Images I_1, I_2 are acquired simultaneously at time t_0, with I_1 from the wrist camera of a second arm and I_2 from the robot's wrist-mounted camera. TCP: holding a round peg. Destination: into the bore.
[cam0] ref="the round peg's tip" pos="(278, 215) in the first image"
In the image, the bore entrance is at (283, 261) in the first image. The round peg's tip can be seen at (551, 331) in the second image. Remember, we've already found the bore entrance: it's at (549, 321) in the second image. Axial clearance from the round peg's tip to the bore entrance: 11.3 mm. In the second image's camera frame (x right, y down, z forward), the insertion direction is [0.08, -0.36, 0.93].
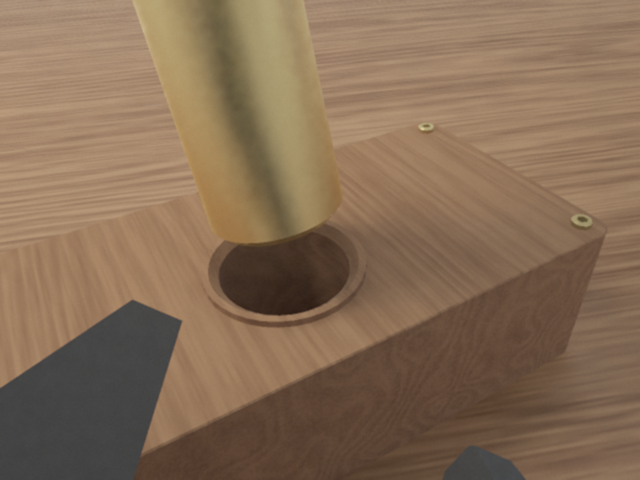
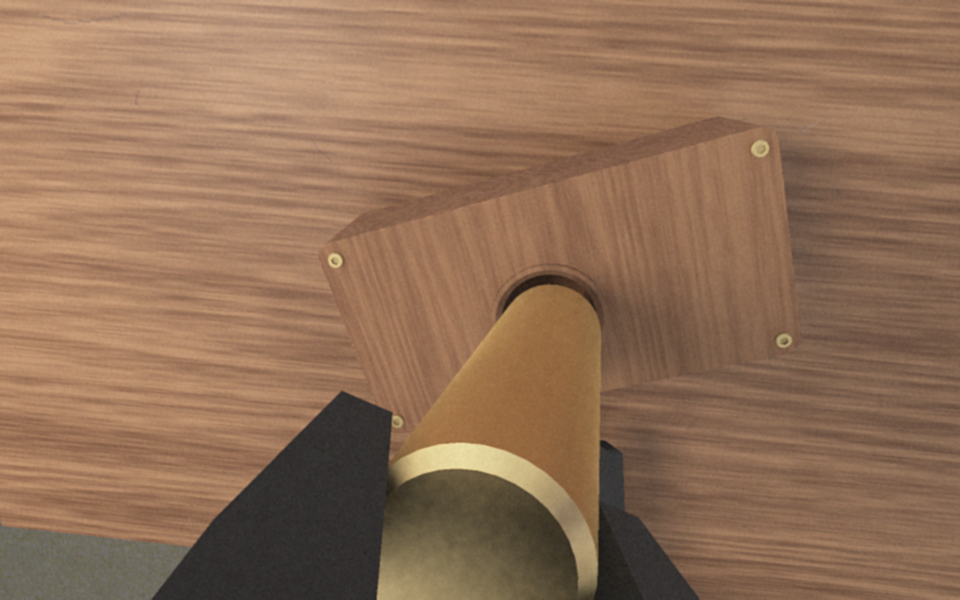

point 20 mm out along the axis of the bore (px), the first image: (275, 184)
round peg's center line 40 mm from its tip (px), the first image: (224, 17)
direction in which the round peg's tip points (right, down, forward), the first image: [0.20, 0.85, 0.49]
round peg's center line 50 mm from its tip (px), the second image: (531, 389)
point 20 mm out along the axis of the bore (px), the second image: (551, 349)
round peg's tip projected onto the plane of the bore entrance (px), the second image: (549, 316)
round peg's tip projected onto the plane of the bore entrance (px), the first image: (283, 257)
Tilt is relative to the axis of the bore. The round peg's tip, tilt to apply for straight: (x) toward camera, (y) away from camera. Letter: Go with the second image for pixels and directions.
x
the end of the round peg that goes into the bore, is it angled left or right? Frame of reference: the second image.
right
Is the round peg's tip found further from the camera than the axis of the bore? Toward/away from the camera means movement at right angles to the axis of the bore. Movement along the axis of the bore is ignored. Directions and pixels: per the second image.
no
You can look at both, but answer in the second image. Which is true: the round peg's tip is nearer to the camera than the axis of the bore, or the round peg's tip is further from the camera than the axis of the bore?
nearer
